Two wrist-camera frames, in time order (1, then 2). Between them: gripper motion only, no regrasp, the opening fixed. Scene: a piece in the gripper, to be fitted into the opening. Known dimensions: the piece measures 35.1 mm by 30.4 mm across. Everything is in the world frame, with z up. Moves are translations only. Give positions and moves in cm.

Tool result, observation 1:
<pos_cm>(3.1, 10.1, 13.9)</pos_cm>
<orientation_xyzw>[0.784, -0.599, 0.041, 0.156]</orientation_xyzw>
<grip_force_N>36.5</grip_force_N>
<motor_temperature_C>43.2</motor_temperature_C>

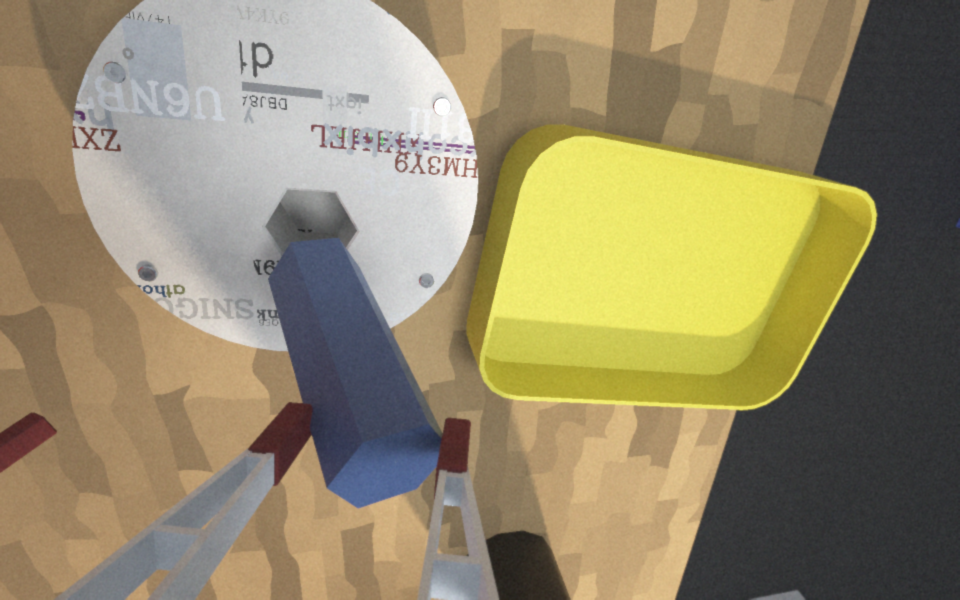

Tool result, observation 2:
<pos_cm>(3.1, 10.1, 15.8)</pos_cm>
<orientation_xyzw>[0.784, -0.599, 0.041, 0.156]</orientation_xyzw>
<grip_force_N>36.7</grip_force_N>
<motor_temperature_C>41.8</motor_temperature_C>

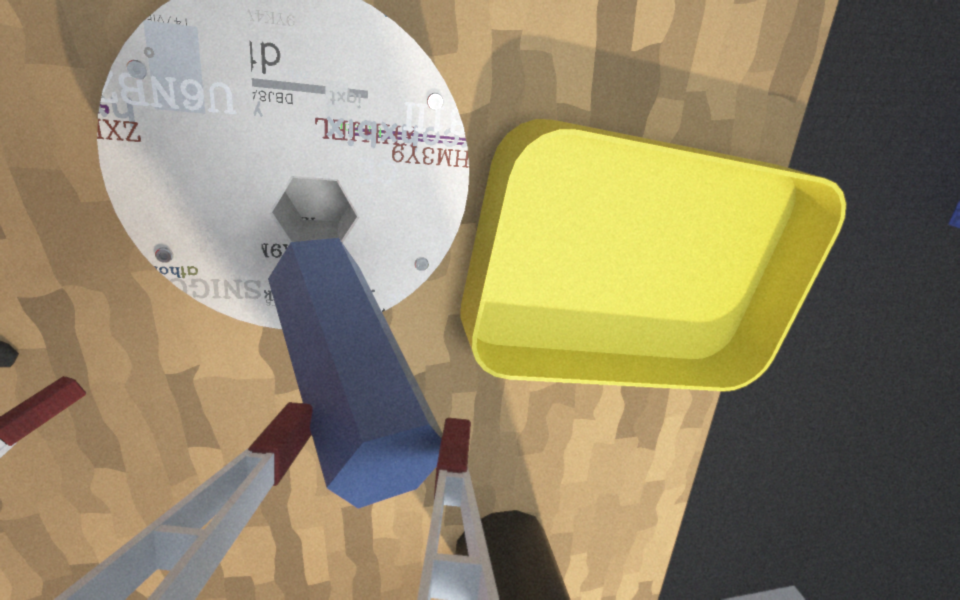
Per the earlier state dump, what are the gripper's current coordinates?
(3.1, 10.1, 15.8)
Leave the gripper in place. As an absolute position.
(3.1, 10.1, 15.8)
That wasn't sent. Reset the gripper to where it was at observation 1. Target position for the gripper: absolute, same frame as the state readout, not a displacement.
(3.1, 10.1, 13.9)
